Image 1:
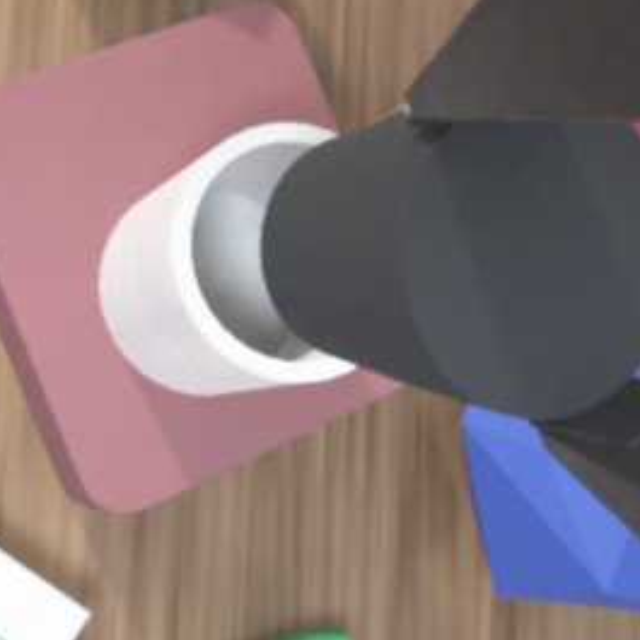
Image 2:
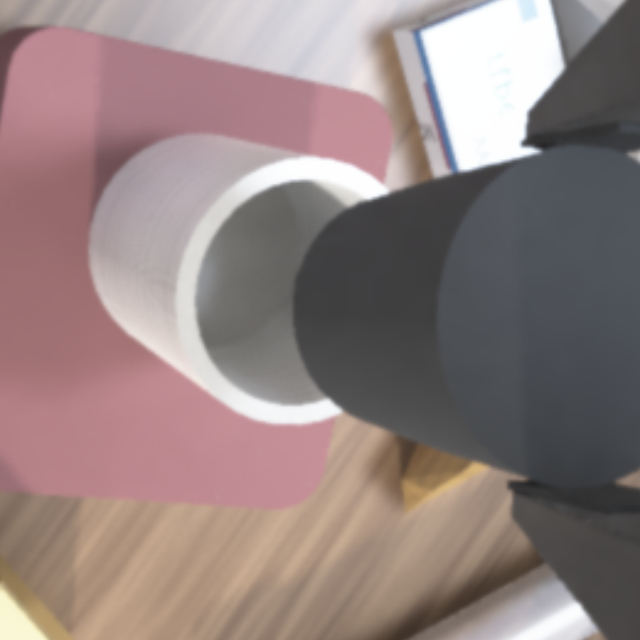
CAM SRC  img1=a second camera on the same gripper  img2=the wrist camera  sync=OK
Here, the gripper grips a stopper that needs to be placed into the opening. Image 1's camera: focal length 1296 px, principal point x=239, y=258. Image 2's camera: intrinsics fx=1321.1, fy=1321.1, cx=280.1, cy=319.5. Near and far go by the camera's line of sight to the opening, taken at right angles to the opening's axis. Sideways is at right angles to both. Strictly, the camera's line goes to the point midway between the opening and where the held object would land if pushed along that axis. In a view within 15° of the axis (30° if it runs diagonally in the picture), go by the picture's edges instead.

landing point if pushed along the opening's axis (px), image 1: x=294, y=271
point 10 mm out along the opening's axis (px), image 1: x=328, y=238
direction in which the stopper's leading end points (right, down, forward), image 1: [-0.41, -0.02, 0.91]
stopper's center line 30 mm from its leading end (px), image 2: x=562, y=316
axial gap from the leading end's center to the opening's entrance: 20.9 mm
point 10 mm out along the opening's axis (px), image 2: x=339, y=310
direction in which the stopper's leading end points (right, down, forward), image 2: [-0.41, -0.02, 0.91]
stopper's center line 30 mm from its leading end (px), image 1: x=525, y=252
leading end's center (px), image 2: x=398, y=310
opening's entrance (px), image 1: x=297, y=250
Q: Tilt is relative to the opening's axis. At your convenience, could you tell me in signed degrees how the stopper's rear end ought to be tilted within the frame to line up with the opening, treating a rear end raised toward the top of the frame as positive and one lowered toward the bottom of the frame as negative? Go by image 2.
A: -10°
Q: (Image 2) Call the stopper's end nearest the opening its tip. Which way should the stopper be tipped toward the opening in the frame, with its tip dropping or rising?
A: rising
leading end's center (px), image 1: x=362, y=247
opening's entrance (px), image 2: x=304, y=294
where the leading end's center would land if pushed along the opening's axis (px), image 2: x=318, y=277
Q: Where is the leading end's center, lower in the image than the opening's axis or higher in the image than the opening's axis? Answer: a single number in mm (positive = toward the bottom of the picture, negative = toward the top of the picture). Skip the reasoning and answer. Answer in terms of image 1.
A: +2.4
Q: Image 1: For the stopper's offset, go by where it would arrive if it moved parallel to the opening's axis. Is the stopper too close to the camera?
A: Yes.
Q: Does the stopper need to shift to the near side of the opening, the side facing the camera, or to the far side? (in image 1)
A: far
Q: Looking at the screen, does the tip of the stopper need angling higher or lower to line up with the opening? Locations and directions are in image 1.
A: Lower
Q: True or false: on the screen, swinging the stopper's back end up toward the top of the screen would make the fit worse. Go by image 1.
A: False
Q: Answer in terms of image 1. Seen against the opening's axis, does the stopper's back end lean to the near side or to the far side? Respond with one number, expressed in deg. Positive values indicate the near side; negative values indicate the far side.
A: -1
